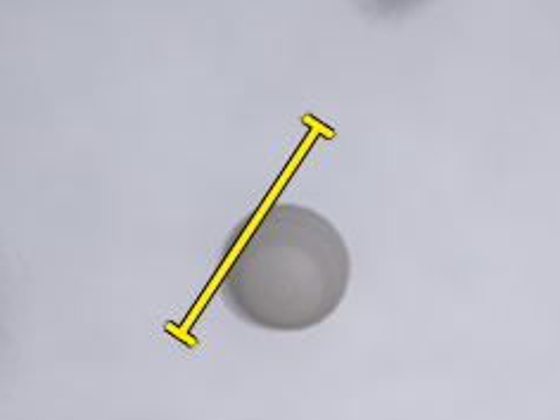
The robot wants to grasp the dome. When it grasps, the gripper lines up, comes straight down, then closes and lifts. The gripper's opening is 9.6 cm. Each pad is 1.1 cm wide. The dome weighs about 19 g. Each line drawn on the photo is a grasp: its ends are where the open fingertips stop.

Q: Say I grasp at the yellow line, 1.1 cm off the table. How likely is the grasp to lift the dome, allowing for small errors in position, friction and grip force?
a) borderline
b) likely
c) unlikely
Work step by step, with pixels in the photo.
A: Open fingertips: (180, 334) and (318, 126)
Way in: clear.
The fingers overlap it by 0.9 cm from their tips.
They only catch its edge, so the first finger pushes it aside.
Answer: c
